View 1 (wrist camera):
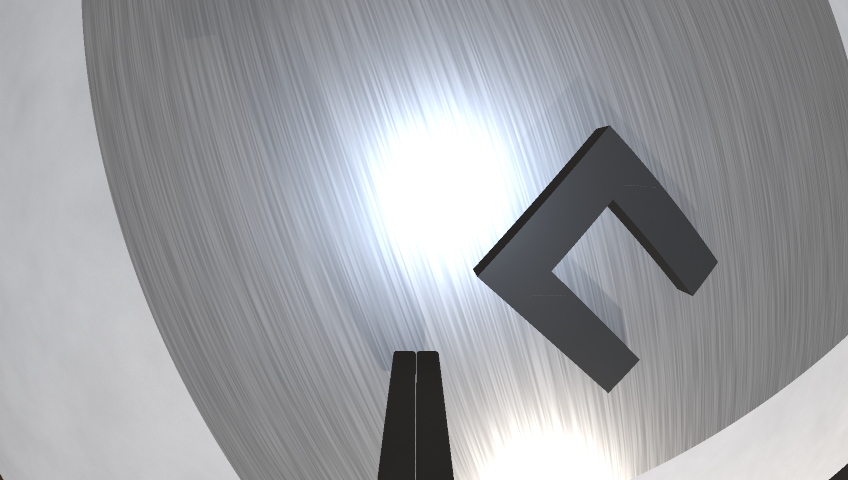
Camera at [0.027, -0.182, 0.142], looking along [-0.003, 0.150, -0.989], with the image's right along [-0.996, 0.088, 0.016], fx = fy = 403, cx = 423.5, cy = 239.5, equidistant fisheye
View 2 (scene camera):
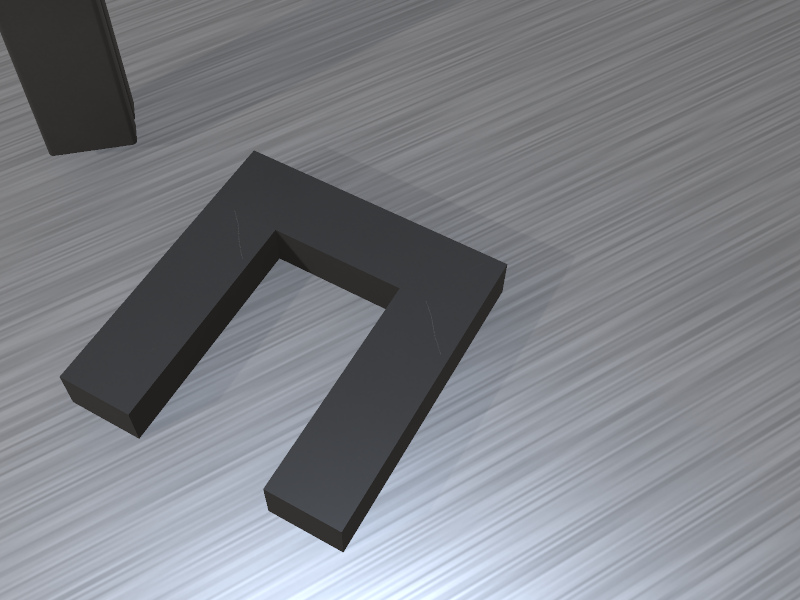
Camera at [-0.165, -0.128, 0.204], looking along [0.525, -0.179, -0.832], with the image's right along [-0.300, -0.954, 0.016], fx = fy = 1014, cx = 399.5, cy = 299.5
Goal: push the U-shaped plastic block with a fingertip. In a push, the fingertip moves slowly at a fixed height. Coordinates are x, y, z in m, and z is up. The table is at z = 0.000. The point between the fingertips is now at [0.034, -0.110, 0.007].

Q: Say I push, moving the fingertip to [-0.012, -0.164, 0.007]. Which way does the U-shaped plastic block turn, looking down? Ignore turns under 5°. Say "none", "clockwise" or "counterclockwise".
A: clockwise

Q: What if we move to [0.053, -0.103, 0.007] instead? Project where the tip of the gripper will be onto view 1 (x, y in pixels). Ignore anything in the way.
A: [367, 396]

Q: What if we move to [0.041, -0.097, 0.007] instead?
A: [400, 407]

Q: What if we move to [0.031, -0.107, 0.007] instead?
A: [424, 384]
